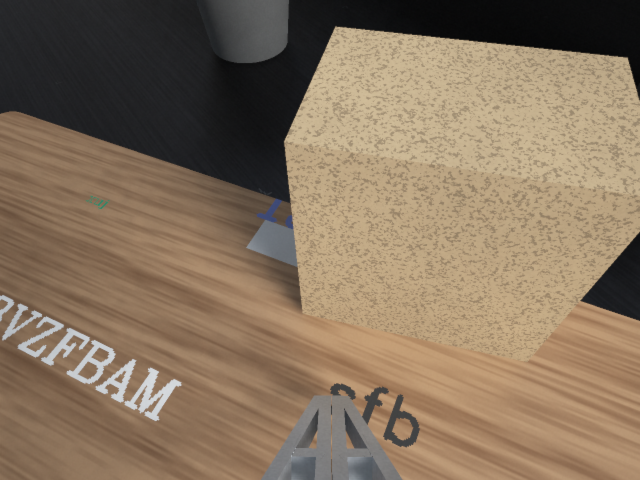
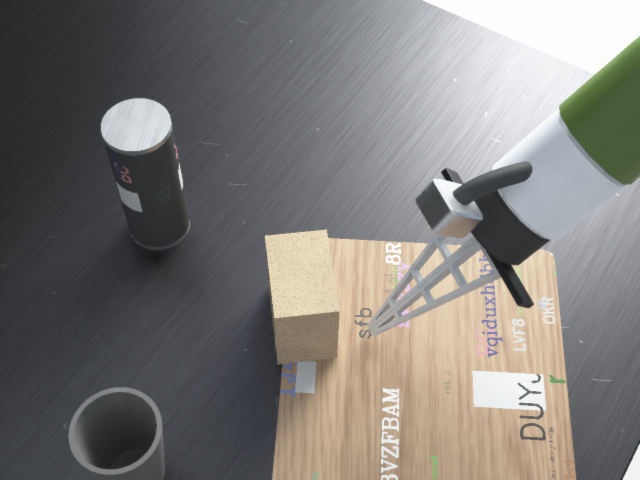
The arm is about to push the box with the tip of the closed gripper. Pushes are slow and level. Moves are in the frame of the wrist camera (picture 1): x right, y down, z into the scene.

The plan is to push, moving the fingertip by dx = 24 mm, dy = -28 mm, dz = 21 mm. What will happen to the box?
It slides along with almost no turn.
